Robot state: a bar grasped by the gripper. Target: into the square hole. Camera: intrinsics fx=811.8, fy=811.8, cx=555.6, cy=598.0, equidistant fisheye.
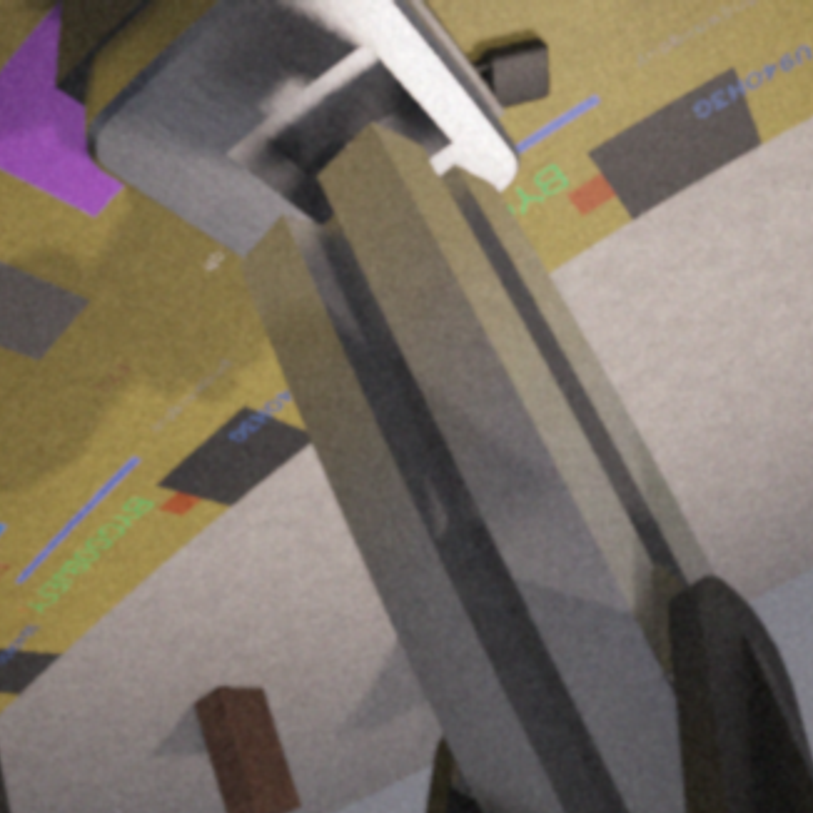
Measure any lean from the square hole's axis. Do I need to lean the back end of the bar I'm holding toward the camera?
Yes.

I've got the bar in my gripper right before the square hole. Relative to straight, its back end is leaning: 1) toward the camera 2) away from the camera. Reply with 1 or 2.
2

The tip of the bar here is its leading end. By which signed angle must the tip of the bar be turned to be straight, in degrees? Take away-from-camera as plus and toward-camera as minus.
+9°

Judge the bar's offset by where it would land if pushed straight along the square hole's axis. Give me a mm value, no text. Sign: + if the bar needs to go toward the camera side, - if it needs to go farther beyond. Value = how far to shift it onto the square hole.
-6

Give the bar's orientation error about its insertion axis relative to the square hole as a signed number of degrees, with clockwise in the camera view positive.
-13°

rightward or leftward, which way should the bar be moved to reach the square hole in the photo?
rightward

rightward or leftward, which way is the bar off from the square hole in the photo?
leftward

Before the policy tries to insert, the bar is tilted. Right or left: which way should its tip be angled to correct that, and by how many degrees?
Right, 3 degrees

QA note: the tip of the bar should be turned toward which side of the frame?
Right
